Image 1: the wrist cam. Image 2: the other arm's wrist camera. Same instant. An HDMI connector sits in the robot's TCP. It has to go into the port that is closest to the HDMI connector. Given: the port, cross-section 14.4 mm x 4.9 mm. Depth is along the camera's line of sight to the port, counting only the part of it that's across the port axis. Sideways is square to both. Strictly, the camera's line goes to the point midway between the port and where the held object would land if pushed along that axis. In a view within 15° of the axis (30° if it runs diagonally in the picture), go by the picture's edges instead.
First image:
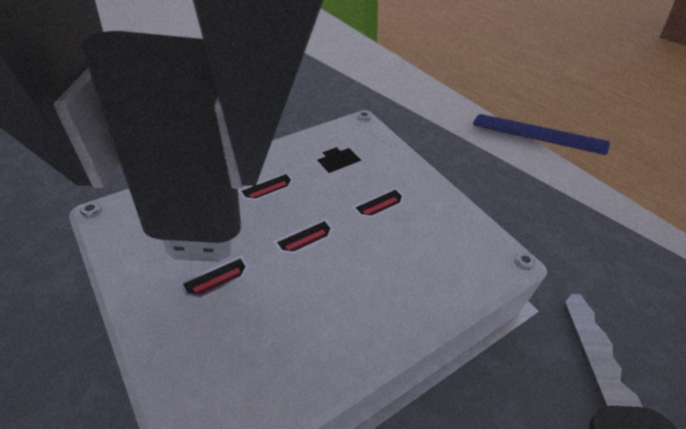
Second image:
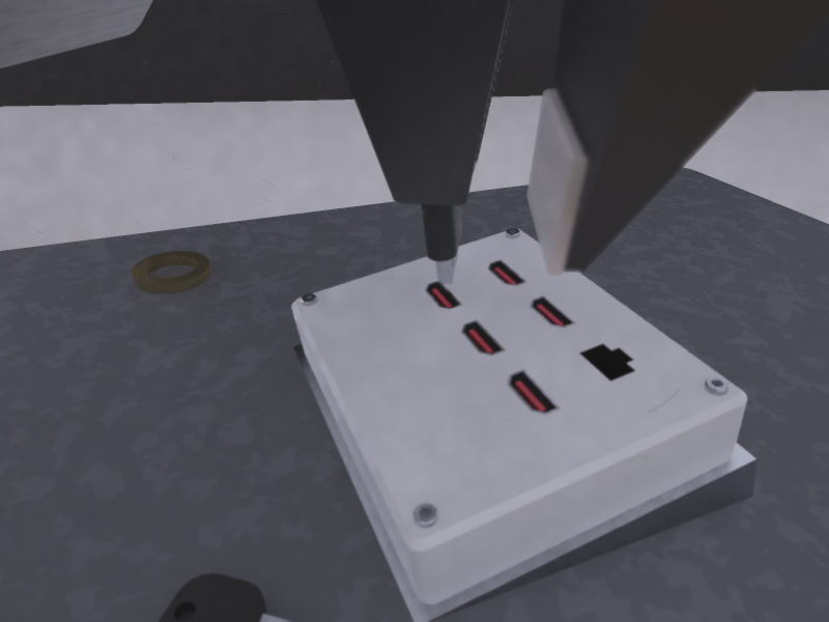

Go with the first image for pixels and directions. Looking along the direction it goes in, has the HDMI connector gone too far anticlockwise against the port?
No
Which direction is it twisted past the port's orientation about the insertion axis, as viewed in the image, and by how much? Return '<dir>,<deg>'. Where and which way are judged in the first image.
clockwise,33
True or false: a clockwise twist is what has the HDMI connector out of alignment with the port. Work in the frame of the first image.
True
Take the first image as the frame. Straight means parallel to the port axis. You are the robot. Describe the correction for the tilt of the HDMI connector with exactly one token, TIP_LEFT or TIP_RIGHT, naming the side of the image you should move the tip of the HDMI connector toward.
TIP_RIGHT
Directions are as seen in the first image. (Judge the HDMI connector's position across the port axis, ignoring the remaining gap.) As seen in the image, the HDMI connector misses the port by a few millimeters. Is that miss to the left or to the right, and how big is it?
To the left, 2.3 mm
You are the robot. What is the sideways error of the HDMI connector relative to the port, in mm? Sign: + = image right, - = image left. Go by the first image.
-2.3 mm
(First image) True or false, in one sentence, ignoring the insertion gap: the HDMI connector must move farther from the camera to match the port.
False, it must not move farther from the camera.
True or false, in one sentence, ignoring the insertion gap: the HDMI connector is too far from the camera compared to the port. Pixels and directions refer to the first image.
True, it is too far from the camera.
